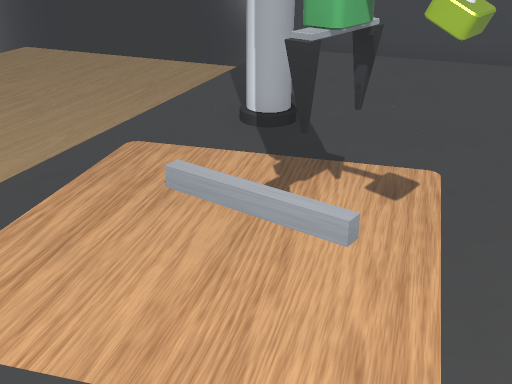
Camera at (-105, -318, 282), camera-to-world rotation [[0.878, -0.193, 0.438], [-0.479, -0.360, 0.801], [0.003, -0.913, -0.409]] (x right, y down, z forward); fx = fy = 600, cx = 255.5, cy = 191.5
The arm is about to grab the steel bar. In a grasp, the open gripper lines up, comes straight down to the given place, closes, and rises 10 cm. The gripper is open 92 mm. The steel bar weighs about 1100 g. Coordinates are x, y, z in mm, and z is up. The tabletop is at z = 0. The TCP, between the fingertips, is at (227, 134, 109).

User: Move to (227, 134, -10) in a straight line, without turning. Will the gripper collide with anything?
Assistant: Yes.
